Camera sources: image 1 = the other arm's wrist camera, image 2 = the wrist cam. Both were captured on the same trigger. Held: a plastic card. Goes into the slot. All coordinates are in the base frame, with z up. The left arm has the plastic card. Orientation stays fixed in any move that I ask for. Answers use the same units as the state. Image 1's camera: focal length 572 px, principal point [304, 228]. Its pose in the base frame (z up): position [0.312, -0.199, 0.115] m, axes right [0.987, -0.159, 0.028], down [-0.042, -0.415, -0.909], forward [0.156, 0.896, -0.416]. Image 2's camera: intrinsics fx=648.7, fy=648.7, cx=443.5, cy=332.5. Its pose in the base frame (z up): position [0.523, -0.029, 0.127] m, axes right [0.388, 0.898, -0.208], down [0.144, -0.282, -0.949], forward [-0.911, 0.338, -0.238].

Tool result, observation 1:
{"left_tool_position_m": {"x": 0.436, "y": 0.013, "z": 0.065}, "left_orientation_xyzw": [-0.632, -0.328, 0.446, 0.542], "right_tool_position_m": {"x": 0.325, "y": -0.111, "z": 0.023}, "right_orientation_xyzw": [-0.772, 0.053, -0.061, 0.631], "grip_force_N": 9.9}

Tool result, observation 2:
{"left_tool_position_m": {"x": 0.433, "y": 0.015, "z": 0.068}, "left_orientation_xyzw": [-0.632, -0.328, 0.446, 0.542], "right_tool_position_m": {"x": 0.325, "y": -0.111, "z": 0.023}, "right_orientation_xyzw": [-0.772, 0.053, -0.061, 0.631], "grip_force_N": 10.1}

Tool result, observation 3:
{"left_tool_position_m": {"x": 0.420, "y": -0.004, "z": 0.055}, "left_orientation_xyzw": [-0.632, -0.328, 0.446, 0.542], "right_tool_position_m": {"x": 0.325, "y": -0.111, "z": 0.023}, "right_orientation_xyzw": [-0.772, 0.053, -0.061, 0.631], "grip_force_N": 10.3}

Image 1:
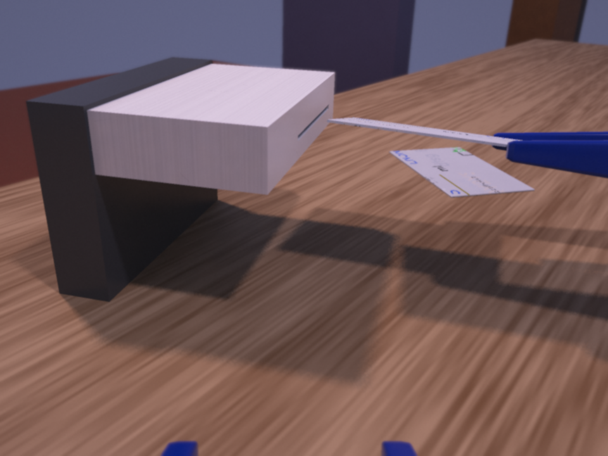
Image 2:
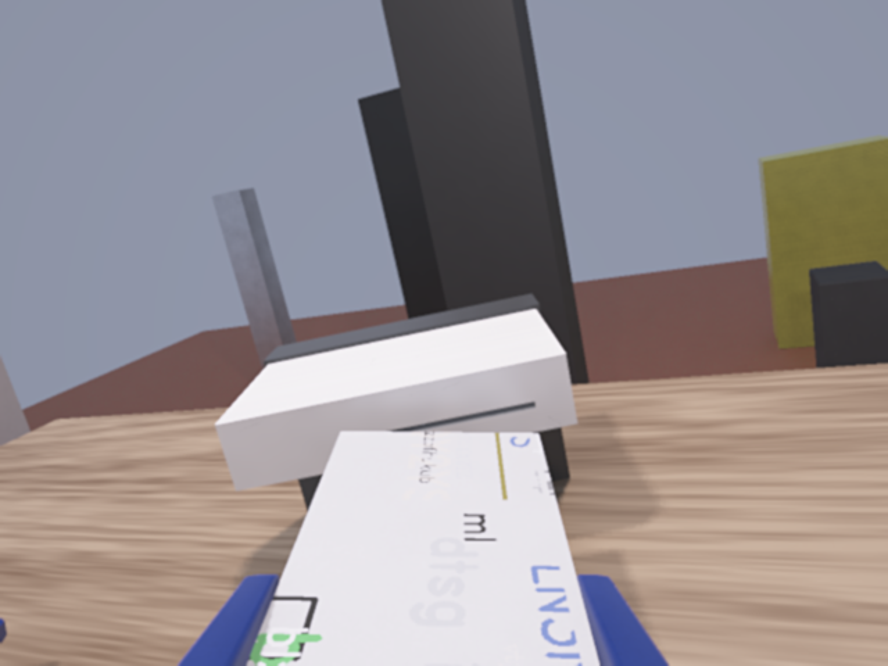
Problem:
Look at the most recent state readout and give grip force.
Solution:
10.3 N

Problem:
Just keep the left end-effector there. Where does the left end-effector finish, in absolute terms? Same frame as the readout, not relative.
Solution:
{"x": 0.420, "y": -0.004, "z": 0.055}
